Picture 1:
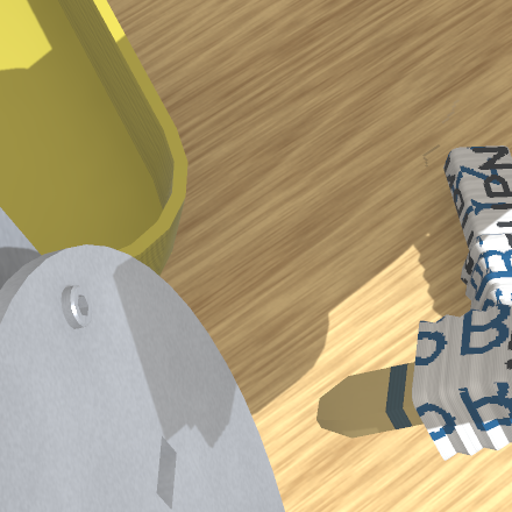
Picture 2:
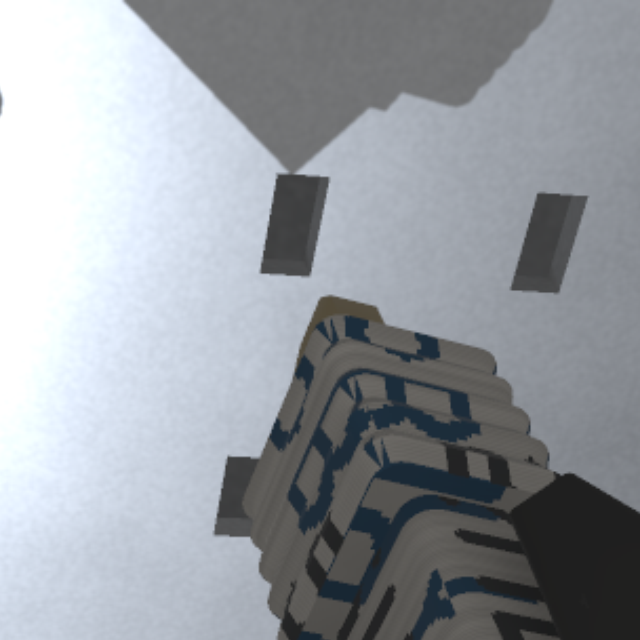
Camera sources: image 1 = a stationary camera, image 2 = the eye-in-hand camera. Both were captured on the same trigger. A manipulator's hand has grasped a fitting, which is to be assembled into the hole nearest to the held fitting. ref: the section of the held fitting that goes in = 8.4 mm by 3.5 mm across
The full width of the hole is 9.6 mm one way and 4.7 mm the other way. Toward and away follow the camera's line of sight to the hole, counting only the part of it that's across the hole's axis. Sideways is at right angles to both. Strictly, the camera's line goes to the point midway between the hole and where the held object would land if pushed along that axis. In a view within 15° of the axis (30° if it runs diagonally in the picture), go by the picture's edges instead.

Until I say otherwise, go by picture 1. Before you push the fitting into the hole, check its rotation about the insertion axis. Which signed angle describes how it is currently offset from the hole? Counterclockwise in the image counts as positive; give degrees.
-11°
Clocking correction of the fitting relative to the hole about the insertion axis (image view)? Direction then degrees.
CCW 11 deg
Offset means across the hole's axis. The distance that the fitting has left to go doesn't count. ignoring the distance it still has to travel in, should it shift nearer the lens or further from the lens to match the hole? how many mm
further from the lens, 1 mm
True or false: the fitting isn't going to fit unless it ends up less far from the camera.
False
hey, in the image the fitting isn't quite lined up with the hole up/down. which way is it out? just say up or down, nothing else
up
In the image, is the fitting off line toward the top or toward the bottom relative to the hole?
Toward the top
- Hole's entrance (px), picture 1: [166, 472]
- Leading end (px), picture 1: [320, 413]
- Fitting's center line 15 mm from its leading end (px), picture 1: [424, 391]
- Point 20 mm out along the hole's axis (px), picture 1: [296, 446]
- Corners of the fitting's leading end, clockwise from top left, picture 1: [319, 398], [324, 406], [321, 427], [316, 419]
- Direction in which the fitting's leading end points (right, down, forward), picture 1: [-0.85, 0.23, 0.46]
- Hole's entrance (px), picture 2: [294, 226]
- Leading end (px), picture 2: [320, 323]
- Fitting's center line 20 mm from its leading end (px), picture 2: [379, 468]
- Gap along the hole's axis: 25 mm
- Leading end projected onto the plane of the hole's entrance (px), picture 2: [268, 194]
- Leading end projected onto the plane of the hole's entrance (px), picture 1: [159, 446]
